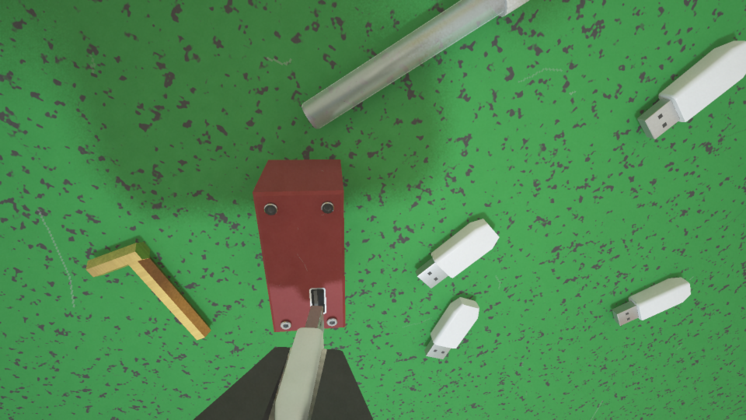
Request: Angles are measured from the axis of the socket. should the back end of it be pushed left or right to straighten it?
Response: right
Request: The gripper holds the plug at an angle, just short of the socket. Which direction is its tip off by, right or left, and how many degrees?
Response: Right, 9 degrees
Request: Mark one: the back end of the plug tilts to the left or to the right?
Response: left
